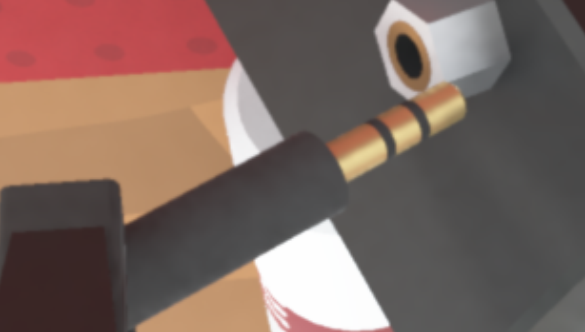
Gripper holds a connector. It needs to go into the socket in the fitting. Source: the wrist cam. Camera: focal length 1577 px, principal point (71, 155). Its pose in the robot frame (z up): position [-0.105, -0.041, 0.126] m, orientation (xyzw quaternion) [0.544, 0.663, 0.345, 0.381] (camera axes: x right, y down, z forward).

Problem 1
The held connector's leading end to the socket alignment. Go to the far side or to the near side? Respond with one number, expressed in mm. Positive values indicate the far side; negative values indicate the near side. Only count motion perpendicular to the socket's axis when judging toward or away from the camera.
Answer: 5.3

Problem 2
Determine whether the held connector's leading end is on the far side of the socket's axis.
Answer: no

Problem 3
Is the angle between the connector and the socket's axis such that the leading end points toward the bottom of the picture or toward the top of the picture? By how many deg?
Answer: 7° up

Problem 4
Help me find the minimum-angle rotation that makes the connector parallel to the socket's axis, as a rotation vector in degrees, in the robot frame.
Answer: [7, -1, -1]

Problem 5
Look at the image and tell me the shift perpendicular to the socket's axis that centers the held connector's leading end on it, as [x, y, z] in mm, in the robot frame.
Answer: [3.3, -3.4, -5.3]

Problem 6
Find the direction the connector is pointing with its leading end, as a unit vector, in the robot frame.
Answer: [-0.02, 0.77, -0.63]
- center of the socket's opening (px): (408, 56)
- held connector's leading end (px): (455, 97)
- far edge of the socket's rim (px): (397, 60)
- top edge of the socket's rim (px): (400, 33)
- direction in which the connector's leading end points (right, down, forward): [0.85, -0.43, 0.31]
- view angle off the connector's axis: 59°

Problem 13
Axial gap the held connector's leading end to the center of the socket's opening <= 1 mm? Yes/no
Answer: yes
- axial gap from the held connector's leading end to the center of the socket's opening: 0.3 mm
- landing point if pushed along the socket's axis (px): (458, 96)
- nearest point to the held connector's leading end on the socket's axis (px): (406, 57)
